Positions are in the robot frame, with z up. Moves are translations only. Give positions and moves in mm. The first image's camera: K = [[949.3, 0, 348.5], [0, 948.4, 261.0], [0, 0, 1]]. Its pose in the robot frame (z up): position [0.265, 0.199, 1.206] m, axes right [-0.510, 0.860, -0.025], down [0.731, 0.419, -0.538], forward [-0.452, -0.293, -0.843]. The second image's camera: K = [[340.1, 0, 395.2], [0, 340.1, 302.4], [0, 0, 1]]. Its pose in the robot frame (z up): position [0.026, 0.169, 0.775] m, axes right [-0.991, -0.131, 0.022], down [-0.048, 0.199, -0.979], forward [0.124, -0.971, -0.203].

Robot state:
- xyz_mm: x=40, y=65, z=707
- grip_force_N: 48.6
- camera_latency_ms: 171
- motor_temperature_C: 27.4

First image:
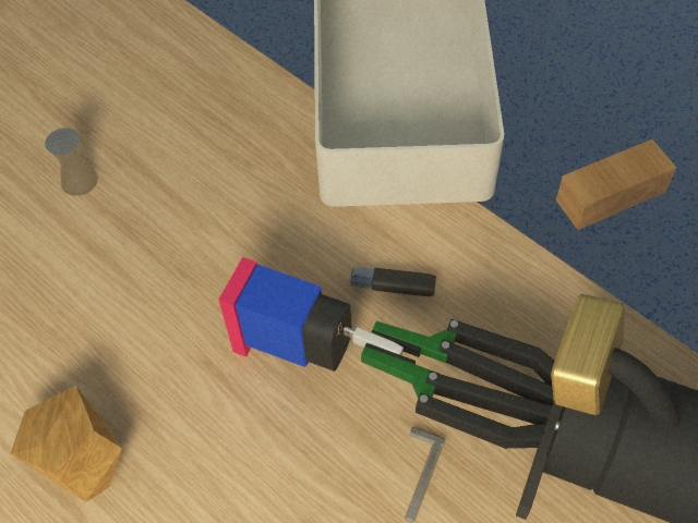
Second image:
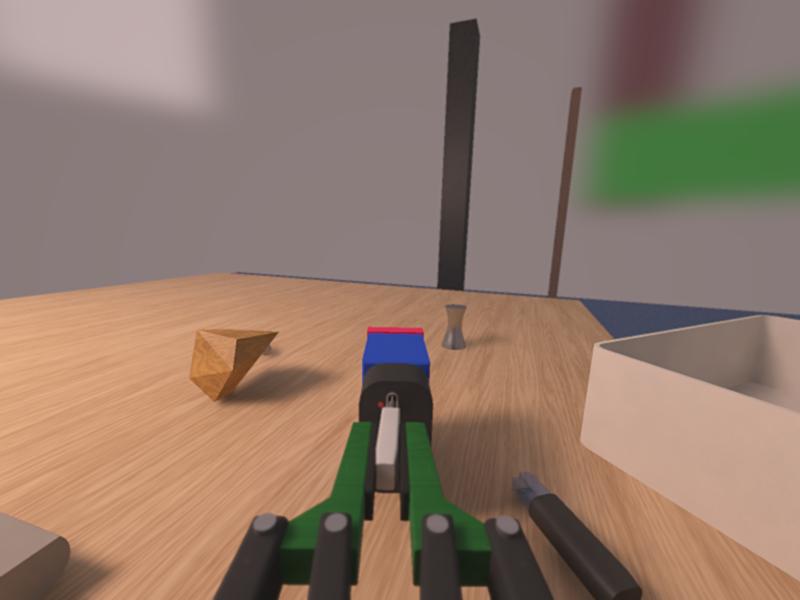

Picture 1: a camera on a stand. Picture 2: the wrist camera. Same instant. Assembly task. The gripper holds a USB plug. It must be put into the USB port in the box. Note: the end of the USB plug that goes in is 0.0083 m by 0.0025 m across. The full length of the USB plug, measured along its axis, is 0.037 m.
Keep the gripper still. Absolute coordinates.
x=40, y=65, z=707

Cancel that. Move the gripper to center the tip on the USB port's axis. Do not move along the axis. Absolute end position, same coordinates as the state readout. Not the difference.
x=40, y=65, z=708
